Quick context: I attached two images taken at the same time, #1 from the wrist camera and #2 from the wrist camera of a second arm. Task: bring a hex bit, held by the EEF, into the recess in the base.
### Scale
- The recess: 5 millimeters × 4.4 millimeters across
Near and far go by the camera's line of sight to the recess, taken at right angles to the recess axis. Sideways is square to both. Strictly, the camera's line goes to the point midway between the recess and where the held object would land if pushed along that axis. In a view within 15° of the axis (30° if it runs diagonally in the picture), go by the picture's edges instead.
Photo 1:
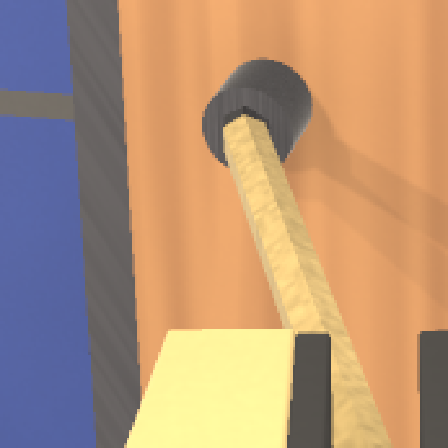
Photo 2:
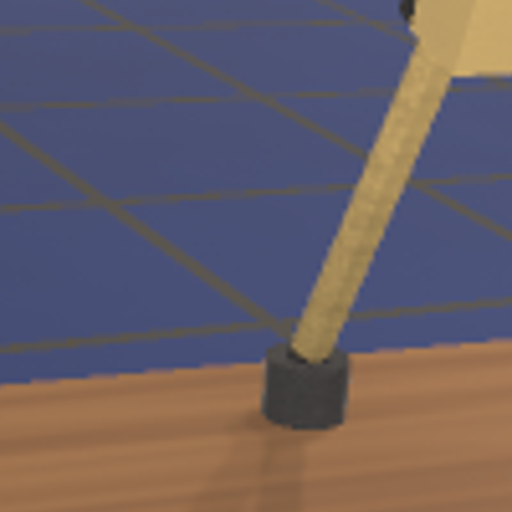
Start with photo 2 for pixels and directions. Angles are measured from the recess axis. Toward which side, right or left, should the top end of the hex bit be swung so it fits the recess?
left
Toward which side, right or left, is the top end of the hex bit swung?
right
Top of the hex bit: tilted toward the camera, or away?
Toward
